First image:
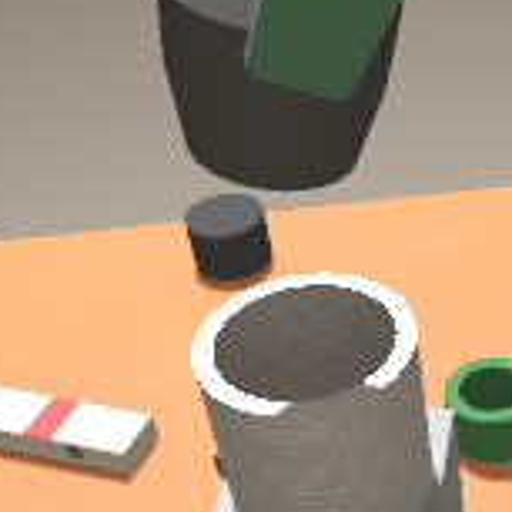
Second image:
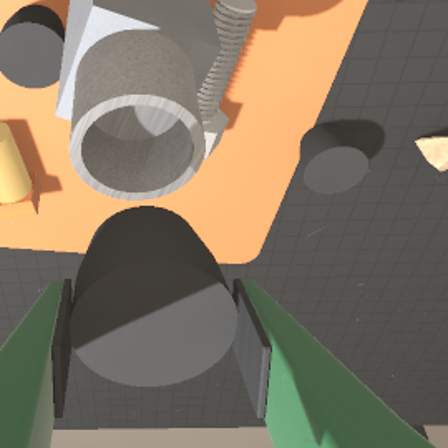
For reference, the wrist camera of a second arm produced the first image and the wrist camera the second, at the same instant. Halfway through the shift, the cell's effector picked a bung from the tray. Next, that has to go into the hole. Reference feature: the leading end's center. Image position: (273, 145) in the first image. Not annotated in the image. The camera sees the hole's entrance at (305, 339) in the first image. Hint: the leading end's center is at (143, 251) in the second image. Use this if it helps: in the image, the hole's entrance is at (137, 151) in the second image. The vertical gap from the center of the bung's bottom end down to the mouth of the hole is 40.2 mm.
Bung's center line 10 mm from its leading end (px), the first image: (276, 87)
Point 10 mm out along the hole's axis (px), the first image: (296, 296)
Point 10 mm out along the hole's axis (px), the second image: (138, 174)
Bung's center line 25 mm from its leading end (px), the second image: (153, 322)
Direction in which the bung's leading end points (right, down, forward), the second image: [-0.04, -0.52, 0.85]
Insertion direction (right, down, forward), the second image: [0.00, -0.69, 0.72]
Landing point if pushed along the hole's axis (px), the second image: (139, 148)
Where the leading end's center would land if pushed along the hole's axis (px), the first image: (312, 340)

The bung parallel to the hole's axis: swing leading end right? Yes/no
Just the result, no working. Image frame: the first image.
Yes

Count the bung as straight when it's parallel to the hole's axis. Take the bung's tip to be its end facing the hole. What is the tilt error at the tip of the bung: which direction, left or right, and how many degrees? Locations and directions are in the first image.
Left, 12°
